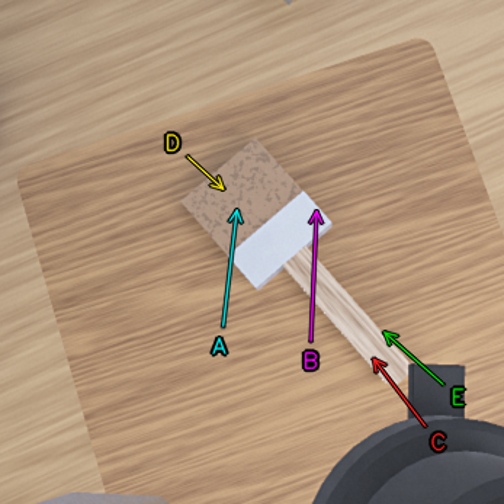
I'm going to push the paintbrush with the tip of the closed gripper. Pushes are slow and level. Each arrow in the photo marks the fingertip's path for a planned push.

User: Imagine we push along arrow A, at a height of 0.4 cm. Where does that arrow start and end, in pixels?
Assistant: From (223, 326) to (236, 210)

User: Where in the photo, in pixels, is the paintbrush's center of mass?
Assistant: (287, 248)

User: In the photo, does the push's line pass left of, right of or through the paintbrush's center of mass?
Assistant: Left of it

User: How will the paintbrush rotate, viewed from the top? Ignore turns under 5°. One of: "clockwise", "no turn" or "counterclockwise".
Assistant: clockwise
